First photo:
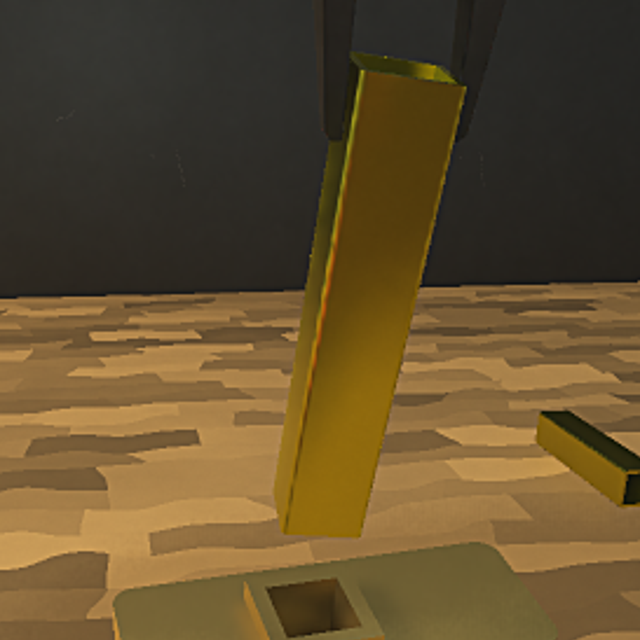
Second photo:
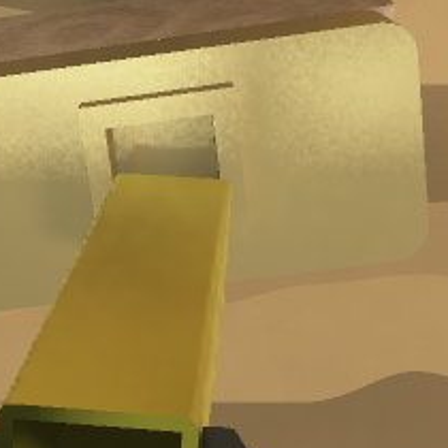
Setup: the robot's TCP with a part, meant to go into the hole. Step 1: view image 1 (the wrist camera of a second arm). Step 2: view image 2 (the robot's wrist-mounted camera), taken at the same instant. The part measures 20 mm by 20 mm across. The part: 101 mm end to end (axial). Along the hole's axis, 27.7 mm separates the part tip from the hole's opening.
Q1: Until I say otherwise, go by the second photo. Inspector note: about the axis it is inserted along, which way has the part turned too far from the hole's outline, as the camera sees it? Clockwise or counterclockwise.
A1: clockwise
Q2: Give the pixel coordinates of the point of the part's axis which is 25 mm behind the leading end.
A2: (158, 276)
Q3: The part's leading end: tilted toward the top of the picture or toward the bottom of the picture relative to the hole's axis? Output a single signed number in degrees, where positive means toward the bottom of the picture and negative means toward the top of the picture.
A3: -0.5
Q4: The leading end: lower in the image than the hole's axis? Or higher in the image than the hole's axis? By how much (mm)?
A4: 4.1 mm lower
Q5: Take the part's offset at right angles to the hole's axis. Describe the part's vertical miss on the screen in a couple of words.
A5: Too far down
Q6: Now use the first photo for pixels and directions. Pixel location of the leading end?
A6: (316, 512)
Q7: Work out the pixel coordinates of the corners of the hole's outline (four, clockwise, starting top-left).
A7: (265, 587), (336, 577), (362, 626), (287, 638)
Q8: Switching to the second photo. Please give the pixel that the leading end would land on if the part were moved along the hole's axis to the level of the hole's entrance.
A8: (170, 195)
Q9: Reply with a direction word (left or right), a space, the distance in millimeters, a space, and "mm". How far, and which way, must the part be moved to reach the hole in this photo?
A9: left 1.0 mm
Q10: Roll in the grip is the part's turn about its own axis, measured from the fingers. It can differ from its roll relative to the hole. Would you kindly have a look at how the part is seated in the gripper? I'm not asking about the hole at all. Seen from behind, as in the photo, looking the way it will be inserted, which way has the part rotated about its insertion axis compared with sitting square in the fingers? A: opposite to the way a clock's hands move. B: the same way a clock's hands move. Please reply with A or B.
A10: B
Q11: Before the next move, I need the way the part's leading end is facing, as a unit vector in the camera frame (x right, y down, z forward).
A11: [0.12, -0.35, 0.93]
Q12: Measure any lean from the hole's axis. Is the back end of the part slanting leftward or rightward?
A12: It slants leftward.
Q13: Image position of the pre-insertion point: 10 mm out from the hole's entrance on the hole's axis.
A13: (165, 186)
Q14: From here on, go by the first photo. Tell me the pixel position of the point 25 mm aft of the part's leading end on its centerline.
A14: (333, 425)
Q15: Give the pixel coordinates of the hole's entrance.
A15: (313, 606)
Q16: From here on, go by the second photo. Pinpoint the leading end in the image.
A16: (170, 233)
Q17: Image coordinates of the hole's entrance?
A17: (165, 174)
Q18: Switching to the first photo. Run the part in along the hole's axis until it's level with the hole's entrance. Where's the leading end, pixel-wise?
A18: (307, 596)
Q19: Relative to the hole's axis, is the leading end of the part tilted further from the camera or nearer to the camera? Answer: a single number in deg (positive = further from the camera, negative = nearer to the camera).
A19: -1.6
